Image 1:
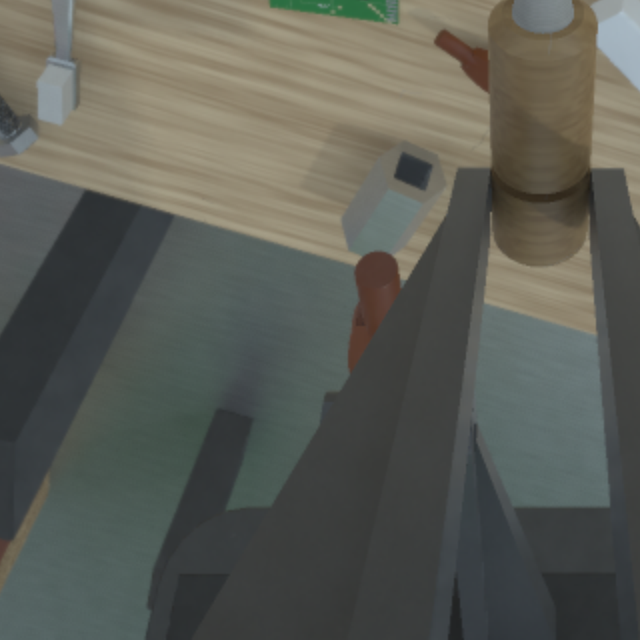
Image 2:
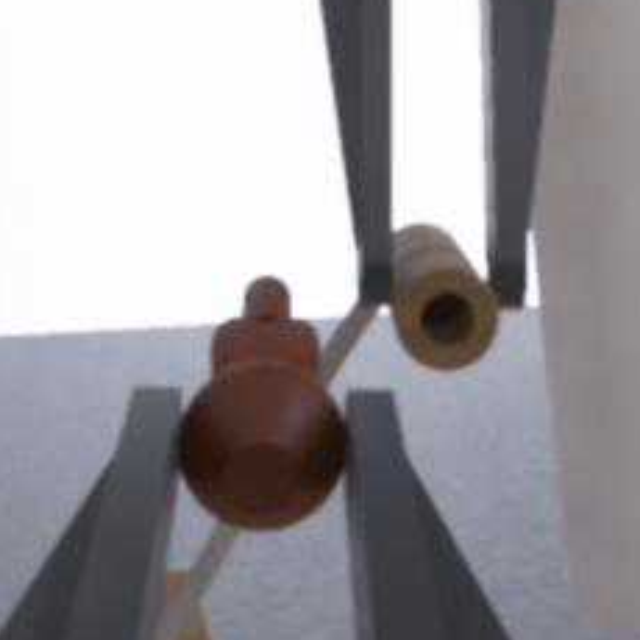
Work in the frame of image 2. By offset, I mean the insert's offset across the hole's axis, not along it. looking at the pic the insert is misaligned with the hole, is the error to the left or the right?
to the left
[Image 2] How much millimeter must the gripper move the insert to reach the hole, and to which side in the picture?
23.1 mm to the right
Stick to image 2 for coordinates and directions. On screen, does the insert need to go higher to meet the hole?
No
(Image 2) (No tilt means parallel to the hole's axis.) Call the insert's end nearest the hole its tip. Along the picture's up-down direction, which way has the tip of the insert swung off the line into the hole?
Upward
